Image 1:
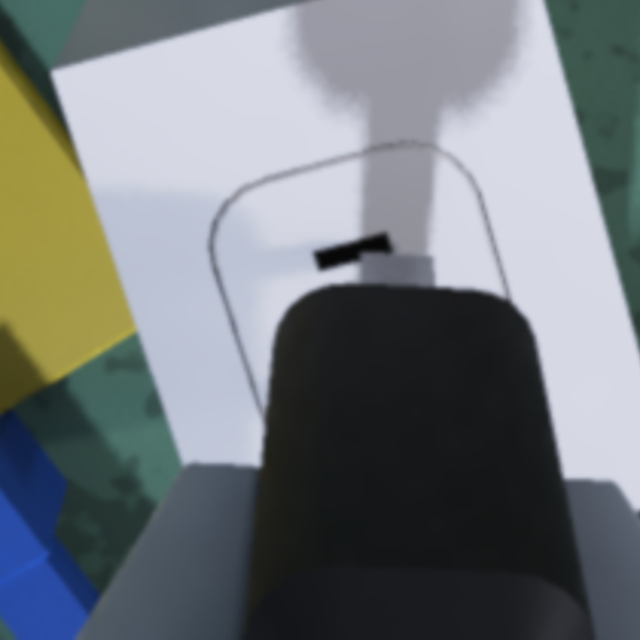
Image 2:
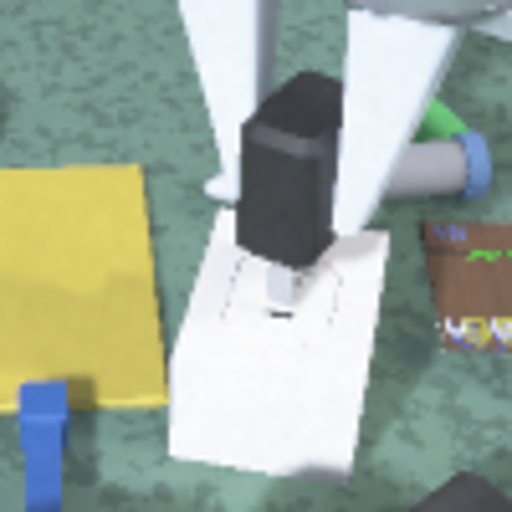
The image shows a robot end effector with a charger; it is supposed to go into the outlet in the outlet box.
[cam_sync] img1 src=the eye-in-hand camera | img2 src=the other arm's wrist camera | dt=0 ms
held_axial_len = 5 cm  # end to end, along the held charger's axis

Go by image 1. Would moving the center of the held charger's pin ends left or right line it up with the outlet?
left

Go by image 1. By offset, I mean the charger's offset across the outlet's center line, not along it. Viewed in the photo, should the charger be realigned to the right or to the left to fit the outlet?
Left

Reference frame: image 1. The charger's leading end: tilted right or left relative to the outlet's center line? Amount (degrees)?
0 degrees

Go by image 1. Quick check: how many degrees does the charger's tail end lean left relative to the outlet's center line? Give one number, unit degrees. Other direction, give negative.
0

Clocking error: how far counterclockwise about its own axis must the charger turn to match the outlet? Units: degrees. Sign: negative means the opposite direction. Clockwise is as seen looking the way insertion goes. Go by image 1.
19

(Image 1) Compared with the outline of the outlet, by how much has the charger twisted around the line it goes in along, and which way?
Clockwise, 19°.
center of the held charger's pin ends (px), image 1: [392, 326]
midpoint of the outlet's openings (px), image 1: [372, 315]
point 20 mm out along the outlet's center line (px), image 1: [374, 460]
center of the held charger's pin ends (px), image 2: [291, 288]
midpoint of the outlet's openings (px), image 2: [282, 296]
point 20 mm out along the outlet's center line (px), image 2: [289, 228]
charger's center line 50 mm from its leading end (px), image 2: [307, 104]
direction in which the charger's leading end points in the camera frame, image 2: [0.04, 0.78, 0.63]
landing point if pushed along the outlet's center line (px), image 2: [290, 297]
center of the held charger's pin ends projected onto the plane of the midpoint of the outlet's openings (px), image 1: [391, 309]
